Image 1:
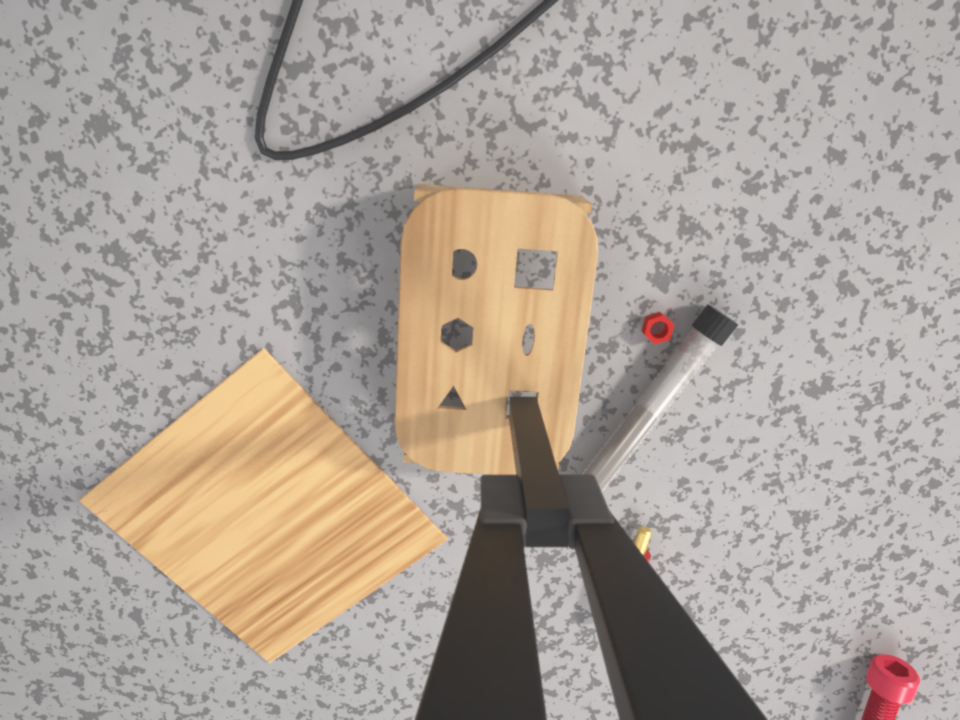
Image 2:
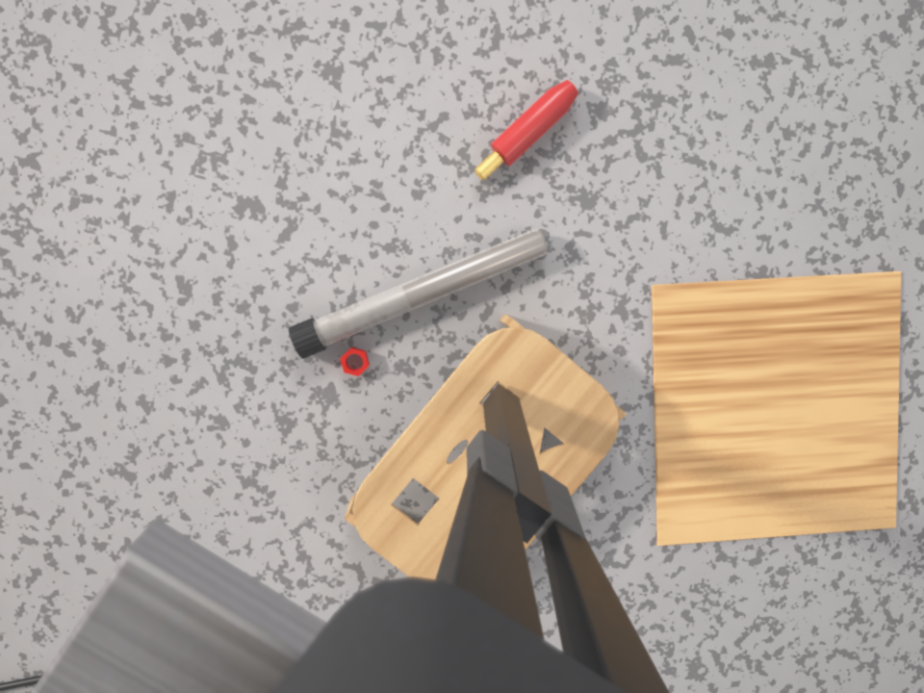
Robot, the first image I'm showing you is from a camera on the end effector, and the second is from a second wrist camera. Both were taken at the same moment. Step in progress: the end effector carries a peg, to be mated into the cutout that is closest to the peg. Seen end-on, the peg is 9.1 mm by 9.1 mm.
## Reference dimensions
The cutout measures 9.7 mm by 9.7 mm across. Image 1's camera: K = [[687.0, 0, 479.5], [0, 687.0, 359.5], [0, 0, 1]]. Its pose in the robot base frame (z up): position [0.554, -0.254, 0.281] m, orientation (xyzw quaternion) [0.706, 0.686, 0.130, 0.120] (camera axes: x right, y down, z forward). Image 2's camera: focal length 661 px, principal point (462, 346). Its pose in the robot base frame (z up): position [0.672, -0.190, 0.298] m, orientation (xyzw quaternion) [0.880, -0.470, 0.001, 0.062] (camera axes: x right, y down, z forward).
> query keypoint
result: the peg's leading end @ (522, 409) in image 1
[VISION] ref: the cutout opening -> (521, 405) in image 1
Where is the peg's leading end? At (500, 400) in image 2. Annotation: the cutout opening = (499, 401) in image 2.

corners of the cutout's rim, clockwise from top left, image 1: (508, 391), (537, 393), (534, 419), (506, 417)
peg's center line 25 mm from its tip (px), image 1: (527, 433)
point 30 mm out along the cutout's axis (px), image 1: (529, 446)
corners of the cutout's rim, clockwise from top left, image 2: (498, 382), (518, 399), (501, 420), (480, 403)
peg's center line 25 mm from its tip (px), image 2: (505, 424)
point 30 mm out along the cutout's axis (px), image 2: (511, 419)
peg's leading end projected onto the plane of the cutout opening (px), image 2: (500, 399)
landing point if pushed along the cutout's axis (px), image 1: (522, 407)

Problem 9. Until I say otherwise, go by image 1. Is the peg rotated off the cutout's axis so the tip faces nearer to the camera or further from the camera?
further

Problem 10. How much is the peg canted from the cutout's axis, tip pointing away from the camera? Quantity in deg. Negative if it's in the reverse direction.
+7.5

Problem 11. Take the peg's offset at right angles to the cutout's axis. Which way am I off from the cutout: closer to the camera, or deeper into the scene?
Deeper into the scene.

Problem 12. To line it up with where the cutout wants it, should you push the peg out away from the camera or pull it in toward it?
Pull in

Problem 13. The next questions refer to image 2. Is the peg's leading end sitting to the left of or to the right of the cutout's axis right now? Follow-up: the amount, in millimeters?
0 mm
